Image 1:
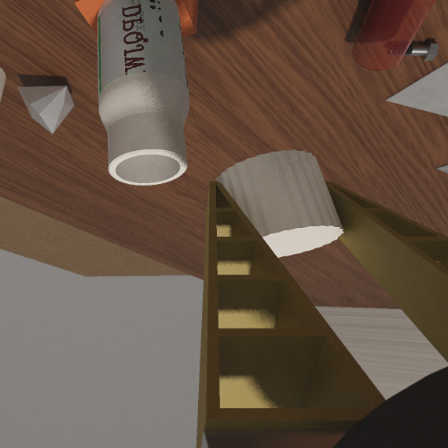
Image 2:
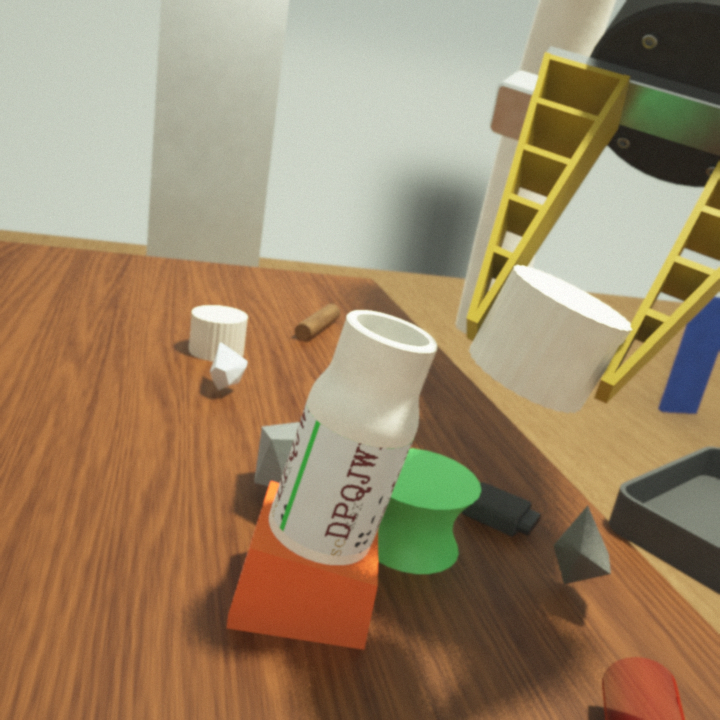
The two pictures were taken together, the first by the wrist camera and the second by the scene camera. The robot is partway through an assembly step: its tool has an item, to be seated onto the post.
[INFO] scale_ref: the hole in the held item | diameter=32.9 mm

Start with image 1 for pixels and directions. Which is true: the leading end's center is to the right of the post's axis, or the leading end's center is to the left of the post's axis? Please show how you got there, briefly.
Leading end at (264, 174), post at (147, 169)
Gap along the axis ≈ 3.6 mm
Pushed straight on, it lands at (262, 165)
Its miss has a component of 114.5 px to the right
Scale that way ≈ 2.65 px/mm
Offset = 114.5 / 2.65 = 43.2 mm
Final answer: right
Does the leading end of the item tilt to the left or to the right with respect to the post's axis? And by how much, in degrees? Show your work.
Leading end at (264, 174)
20 mm back along its center line: (279, 223)
If it were straight, that would be at (273, 223)
The difference has a component of 6.4 px to the right
At about 2.94 px/mm, that's 6.4 / 2.94 = 2.2 mm
Its back end leans asin(2.2 / 20) = 6° that way, so its leading end points to the left
Final answer: 6° left
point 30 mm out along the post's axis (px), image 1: (152, 243)
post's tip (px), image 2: (393, 329)
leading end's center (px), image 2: (524, 376)
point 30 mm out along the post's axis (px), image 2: (425, 241)
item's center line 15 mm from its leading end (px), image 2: (549, 334)
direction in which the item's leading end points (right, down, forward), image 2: [-0.41, 0.84, 0.36]
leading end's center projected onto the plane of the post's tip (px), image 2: (519, 387)
